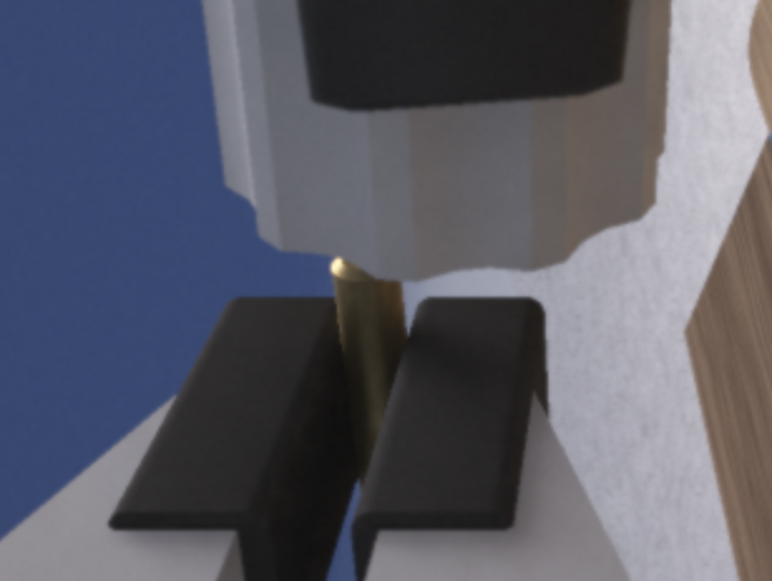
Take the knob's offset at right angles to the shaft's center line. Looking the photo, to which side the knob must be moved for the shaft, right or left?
Left
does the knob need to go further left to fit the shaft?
yes
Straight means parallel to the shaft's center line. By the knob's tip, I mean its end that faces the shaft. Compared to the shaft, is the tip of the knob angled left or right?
Left.
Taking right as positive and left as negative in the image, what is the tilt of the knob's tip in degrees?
-2.0°
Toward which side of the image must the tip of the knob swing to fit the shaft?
Right
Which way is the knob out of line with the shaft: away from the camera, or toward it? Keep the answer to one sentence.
It is out of line toward the camera.
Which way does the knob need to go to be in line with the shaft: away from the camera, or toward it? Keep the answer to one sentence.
It needs to go away from the camera.
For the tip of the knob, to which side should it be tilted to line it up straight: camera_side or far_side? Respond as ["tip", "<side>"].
["tip", "camera_side"]
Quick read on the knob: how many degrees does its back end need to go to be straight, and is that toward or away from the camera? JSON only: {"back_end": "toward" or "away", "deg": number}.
{"back_end": "away", "deg": 2.7}
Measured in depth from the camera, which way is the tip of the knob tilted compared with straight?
Away from the camera
